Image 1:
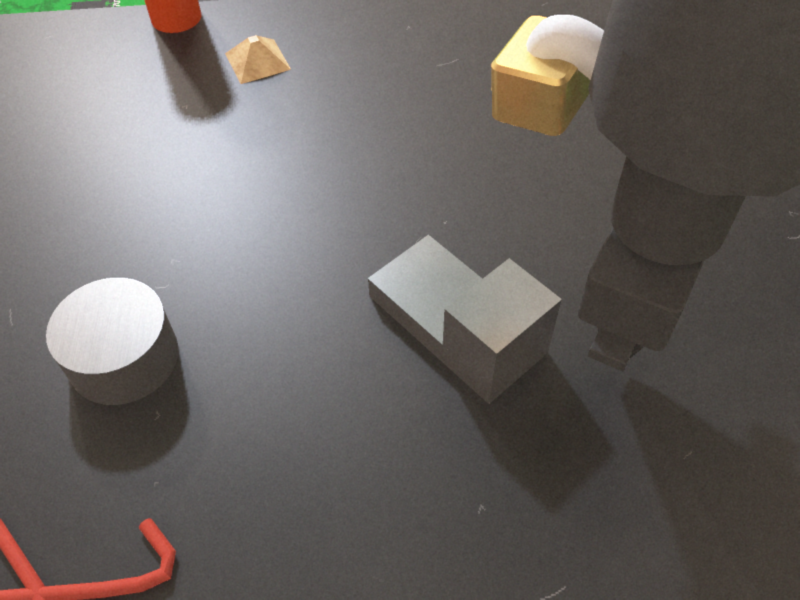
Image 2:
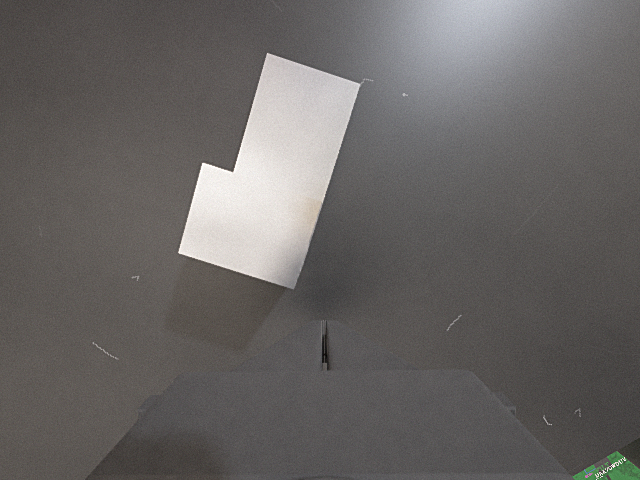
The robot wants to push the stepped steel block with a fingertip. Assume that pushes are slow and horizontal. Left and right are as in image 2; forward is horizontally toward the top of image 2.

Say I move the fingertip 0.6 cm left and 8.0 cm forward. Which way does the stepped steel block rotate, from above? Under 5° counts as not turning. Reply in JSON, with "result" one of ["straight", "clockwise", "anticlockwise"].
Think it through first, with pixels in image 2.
The push goes from (324, 332) to (310, 149).
In image 2, it goes mostly up.
The center of mass is at (276, 190).
The push's line passes right of the center of mass.
Pushing up, right of the center of mass, turns it counterclockwise.
Answer: {"result": "anticlockwise"}

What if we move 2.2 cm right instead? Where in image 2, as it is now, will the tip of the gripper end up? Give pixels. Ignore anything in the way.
(373, 332)

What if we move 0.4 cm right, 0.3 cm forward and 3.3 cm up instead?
(335, 367)

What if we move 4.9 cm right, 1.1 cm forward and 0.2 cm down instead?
(433, 307)

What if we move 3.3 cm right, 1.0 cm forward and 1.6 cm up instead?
(410, 325)

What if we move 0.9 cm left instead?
(304, 332)
